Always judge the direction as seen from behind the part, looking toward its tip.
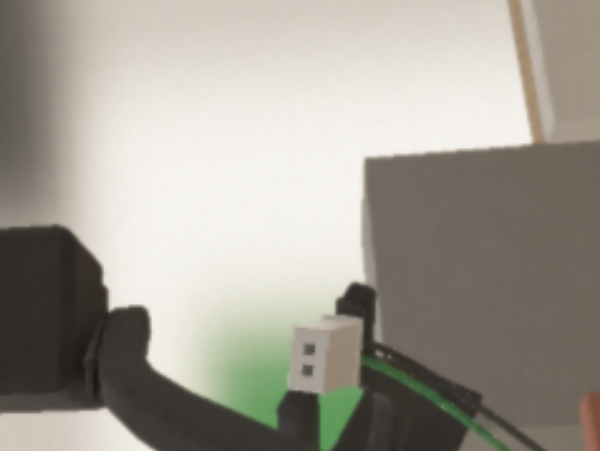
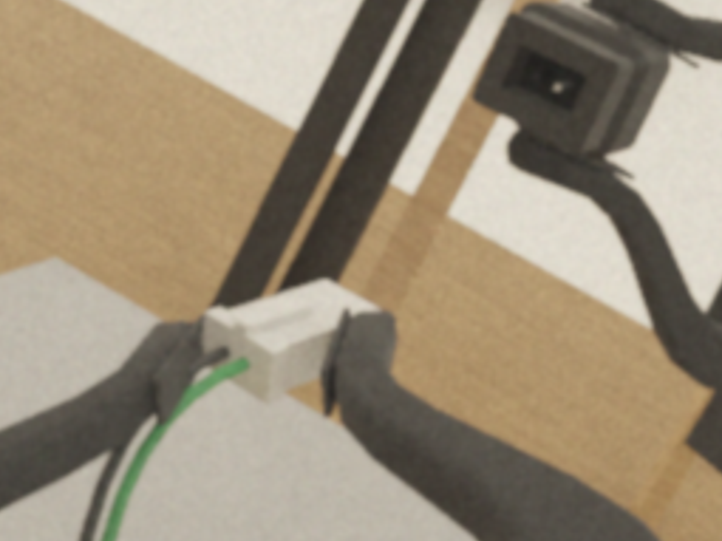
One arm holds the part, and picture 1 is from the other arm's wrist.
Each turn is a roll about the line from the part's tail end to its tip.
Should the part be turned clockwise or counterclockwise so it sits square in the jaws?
counterclockwise
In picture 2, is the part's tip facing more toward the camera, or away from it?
away
